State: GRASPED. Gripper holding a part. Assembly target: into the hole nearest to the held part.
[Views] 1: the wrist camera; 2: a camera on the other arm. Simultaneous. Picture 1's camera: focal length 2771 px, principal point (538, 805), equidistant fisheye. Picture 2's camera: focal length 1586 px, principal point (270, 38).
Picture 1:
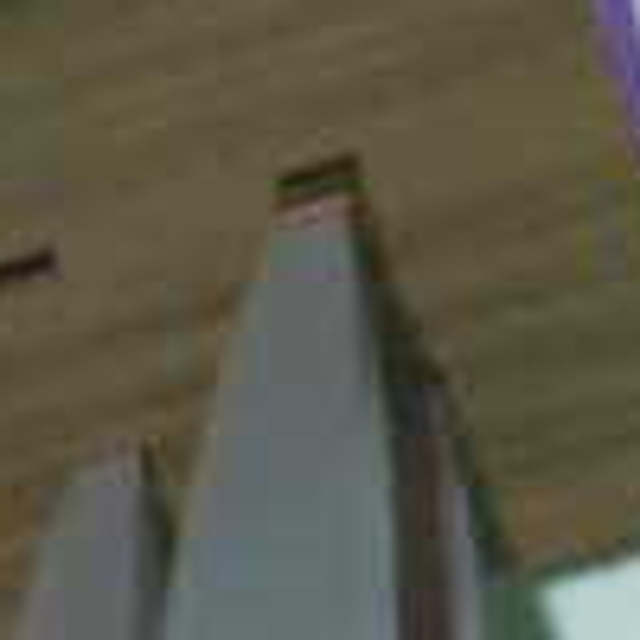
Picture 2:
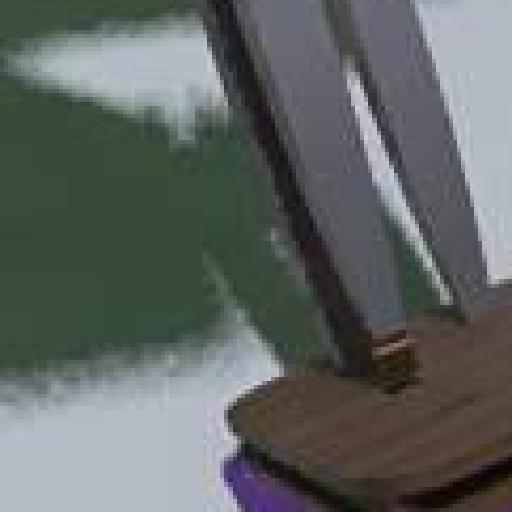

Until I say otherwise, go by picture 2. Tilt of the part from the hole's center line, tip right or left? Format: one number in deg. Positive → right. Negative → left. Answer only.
0

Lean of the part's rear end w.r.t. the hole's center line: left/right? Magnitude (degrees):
0°

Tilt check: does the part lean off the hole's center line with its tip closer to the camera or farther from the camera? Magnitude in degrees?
0°

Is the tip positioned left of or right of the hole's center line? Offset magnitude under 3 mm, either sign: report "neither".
neither
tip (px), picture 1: (319, 192)
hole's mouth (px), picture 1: (320, 182)
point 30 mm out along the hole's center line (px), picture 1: (294, 521)
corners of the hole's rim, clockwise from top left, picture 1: (272, 177), (354, 153), (367, 188), (287, 212)
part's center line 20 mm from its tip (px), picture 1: (300, 402)
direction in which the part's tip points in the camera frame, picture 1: [-0.02, -0.64, 0.77]
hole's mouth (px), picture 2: (404, 386)
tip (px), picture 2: (401, 376)
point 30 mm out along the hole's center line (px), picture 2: (315, 121)
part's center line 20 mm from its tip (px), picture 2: (342, 199)
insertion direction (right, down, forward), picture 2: [0.32, 0.95, 0.03]
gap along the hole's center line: 1.1 mm
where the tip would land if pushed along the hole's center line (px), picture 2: (404, 386)
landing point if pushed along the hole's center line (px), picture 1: (320, 181)

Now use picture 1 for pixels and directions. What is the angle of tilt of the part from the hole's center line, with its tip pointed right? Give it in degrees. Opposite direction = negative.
0
